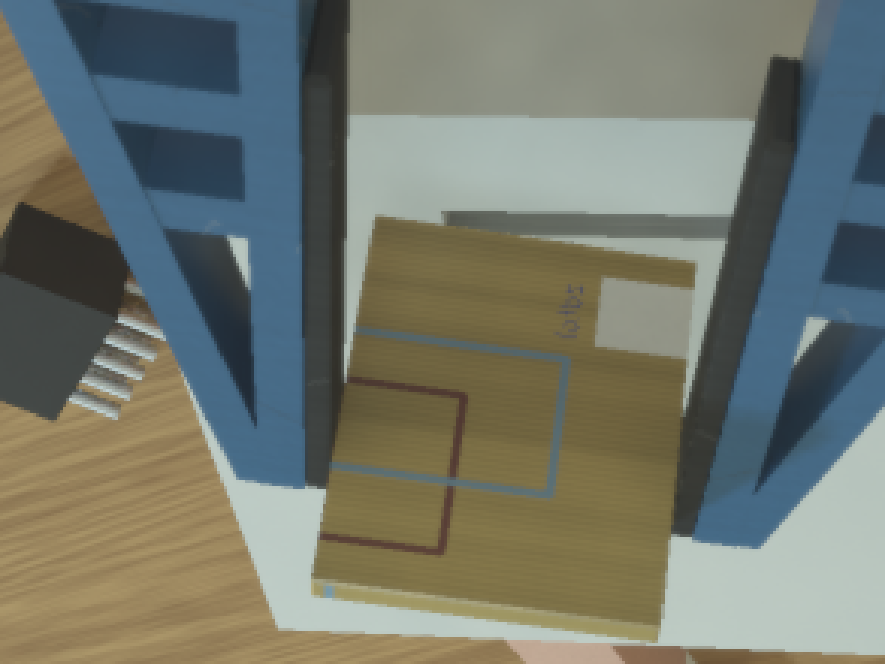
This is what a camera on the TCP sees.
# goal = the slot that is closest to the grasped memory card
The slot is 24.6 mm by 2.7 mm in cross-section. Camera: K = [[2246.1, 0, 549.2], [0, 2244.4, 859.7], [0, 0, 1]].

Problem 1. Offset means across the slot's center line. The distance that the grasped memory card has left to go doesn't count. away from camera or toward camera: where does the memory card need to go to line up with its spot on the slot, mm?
away from camera, 8 mm

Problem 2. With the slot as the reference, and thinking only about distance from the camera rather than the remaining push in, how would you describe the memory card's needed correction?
Further from the camera

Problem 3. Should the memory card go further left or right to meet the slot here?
right

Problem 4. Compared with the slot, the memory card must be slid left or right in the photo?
Right

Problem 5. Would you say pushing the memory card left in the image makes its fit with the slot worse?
Yes

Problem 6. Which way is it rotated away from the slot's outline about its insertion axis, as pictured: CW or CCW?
CW

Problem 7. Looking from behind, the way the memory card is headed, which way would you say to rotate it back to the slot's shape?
Counterclockwise.

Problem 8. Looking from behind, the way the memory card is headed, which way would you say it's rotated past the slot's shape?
Clockwise.
